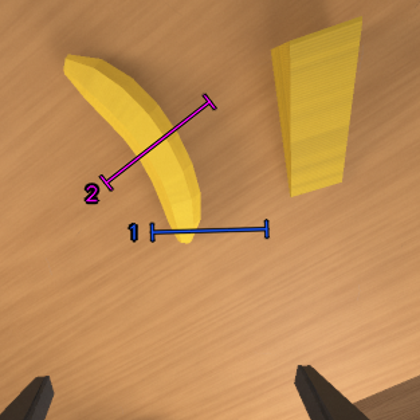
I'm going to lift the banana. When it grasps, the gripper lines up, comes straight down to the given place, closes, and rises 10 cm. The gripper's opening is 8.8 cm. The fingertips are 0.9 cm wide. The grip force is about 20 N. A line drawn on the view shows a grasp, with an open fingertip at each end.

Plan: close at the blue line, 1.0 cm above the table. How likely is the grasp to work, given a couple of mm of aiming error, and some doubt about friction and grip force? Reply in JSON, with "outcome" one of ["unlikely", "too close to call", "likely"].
{"outcome": "unlikely"}
